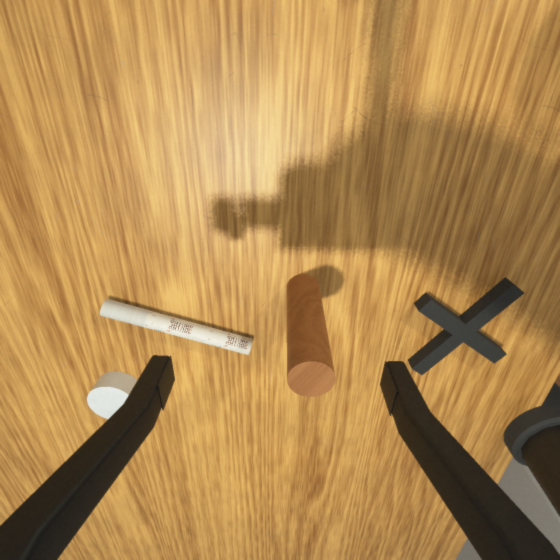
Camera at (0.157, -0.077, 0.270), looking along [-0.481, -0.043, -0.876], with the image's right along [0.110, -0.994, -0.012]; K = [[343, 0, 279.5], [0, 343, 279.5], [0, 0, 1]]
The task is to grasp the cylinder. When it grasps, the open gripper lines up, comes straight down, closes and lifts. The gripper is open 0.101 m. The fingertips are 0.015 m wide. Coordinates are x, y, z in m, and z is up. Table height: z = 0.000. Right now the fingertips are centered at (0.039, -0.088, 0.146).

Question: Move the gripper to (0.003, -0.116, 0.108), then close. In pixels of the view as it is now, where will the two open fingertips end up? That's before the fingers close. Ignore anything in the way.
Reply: (237, 372) and (396, 376)

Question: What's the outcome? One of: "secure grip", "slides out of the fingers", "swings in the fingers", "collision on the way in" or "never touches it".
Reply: secure grip

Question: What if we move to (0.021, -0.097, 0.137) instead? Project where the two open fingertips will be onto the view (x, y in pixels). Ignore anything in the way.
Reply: (196, 382) and (385, 386)

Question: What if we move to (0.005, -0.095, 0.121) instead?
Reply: (200, 381) and (369, 385)
